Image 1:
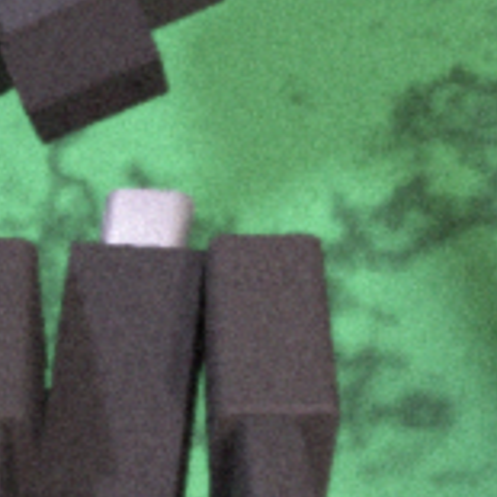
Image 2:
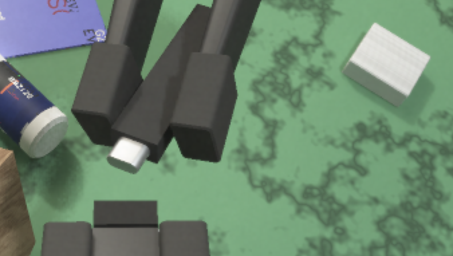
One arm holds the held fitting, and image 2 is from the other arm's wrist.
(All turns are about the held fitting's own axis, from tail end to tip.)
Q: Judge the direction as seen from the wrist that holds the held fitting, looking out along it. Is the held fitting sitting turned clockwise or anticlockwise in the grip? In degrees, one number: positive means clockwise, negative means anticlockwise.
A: -7

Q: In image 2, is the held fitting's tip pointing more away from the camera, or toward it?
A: toward

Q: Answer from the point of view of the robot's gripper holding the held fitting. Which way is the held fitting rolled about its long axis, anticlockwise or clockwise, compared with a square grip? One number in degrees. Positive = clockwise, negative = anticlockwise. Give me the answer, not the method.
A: -7

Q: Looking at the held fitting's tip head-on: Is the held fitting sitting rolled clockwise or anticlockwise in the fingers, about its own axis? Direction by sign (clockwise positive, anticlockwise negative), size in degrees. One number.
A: 7
